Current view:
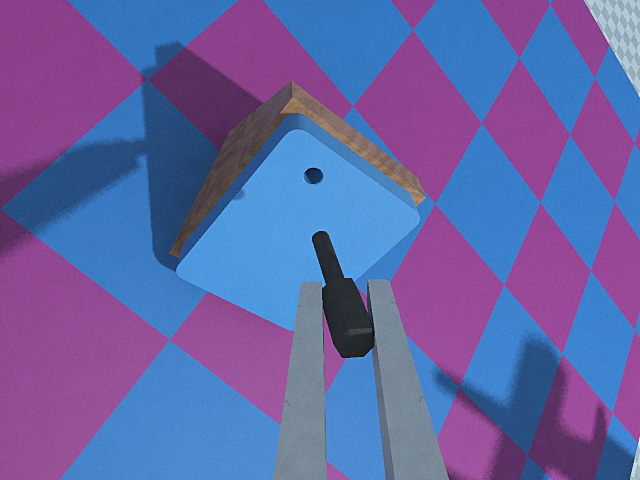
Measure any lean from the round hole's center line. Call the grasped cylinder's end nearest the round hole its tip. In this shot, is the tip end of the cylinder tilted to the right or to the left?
It's tilted to the left.
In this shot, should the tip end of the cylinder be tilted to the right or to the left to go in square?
It should be tilted to the right.
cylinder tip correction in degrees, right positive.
7.5
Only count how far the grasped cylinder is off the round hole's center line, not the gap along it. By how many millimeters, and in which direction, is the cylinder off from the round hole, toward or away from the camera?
3.6 mm away from the camera
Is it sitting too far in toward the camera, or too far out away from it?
Too far out away from it
